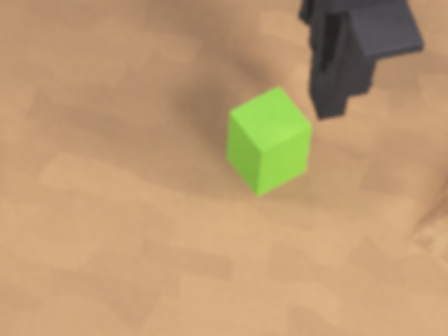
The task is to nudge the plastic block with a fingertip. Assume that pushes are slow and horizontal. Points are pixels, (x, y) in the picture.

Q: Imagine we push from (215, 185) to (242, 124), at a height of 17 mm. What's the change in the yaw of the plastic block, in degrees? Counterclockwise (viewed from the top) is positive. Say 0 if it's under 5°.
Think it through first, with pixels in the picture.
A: In the picture, it goes mostly up.
The center of mass is at (268, 142).
The push's line passes left of the center of mass.
Pushing up, left of the center of mass, turns it clockwise.
Answer: -23
